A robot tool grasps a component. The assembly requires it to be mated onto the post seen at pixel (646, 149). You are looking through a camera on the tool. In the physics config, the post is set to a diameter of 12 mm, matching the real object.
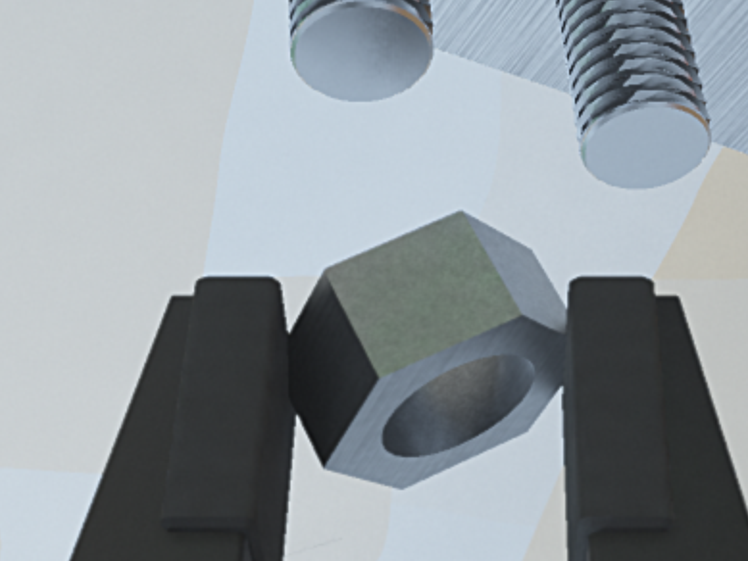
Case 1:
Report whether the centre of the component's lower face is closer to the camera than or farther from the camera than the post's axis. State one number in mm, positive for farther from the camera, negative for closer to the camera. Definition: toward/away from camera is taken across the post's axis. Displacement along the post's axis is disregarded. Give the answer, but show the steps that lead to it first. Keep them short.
Leading end at [402, 302], post at [646, 149]
Gap along the axis ≈ 18.6 mm
Pushed straight on, it lands at [389, 125]
Its miss has a component of 58.9 px closer to the camera
Scale that way ≈ 7.69 px/mm
Offset = 58.9 / 7.69 = 7.7 mm
So: -7.7

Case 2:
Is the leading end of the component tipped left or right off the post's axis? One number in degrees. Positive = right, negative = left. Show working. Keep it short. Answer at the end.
Leading end at [402, 302]
10 mm back along its center line: [457, 405]
If it were straight, that would be at [410, 410]
The difference has a component of 46.5 px right
At about 13.4 px/mm, that's 46.5 / 13.4 = 3.5 mm
Its tail end leans asin(3.5 / 10) = 20° that way, so its leading end points left
So: -20

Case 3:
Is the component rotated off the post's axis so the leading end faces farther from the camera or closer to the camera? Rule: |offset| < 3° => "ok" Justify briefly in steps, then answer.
If it were straight, the component would be seen about 54° from end-on
It's seen about 61° from end-on
Its tail end leans 61 - 54 = 7° farther from the camera, so its leading end points closer to the camera
So: Closer
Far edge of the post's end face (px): [648, 190]
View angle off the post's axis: 50°
